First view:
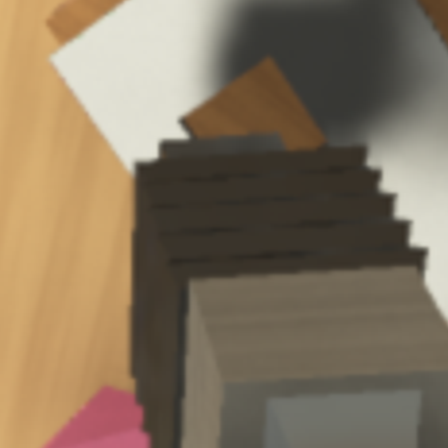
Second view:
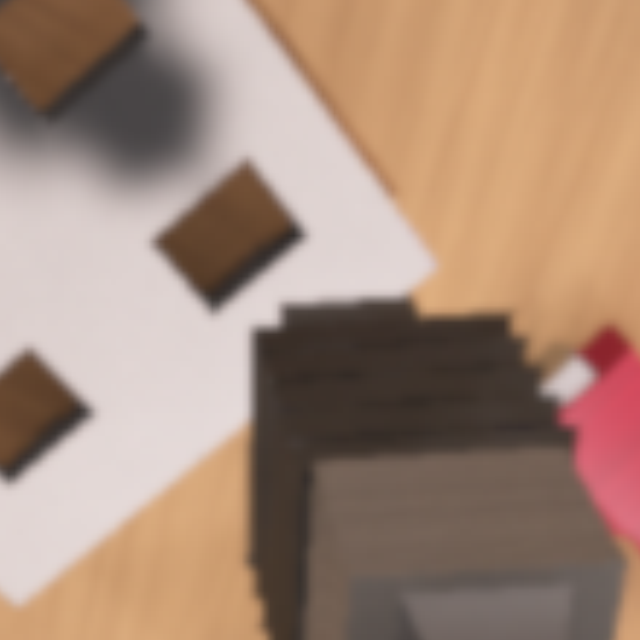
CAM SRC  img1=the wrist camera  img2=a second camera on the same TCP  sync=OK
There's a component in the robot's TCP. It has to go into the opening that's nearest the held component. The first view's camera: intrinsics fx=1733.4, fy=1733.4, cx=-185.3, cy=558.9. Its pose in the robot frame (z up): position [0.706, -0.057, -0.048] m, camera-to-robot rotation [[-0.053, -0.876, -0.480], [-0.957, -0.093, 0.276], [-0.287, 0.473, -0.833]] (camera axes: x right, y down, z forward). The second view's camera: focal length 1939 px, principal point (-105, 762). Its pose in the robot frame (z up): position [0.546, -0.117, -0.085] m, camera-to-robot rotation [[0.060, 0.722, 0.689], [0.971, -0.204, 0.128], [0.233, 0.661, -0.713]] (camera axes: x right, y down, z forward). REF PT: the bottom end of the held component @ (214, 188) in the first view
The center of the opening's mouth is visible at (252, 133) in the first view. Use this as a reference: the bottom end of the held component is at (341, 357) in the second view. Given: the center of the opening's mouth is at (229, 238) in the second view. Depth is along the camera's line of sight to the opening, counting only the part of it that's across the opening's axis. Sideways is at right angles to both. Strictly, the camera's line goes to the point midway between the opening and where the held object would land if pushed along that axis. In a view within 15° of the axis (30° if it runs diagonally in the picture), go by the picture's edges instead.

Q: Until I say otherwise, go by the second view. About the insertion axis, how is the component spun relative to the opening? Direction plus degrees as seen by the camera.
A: CW 36°
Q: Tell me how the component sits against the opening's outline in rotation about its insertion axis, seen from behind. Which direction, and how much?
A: Clockwise, 36 degrees
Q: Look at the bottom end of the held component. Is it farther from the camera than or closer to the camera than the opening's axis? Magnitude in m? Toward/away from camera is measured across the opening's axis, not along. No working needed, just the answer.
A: farther, 0.0017 m
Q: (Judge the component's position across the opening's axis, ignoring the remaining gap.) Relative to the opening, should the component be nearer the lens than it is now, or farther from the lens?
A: Nearer
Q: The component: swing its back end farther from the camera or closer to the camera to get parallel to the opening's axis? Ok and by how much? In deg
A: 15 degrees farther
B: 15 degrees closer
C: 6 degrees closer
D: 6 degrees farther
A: A
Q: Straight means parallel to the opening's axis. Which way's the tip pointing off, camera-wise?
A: Away from the camera.
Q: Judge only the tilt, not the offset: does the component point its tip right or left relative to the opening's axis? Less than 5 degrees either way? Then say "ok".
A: right
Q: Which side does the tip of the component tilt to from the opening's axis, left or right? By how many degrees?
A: right, 7 degrees
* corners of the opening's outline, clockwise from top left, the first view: (176, 120), (269, 56), (330, 146), (236, 206)
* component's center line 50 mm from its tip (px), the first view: (307, 436)
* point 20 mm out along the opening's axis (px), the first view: (238, 182)
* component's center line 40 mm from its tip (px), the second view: (420, 569)
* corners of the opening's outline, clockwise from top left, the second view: (148, 241), (247, 156), (309, 235), (213, 316)
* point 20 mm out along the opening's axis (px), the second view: (302, 334)
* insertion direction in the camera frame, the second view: [-0.23, -0.66, 0.71]
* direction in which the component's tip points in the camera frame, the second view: [0.03, -0.59, 0.81]
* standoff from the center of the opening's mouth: 0.0243 m
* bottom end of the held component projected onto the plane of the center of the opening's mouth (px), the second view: (249, 239)
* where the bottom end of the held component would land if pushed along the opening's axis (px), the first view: (233, 128)
